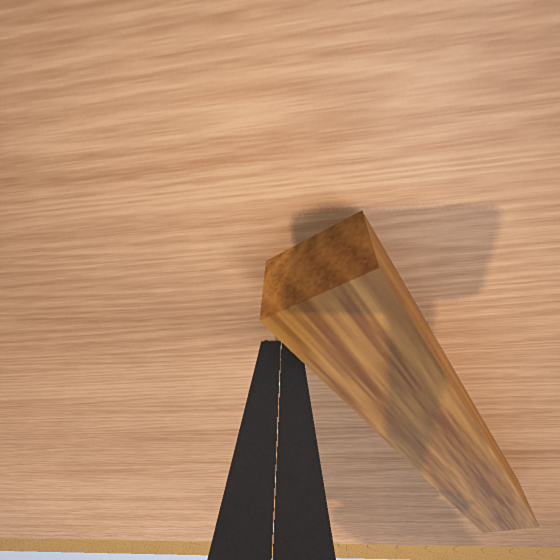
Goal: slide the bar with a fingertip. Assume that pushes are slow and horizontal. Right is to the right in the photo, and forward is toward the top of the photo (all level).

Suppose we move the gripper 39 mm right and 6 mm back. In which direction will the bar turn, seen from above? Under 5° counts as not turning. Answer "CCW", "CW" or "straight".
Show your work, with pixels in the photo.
The push goes from (280, 352) to (403, 368).
In the photo, it goes mostly right.
The center of mass is at (446, 436). Projected to the push's height, it's at (445, 432).
The push's line passes above the center of mass.
Pushing right, above the center of mass, turns it clockwise.
Answer: CW
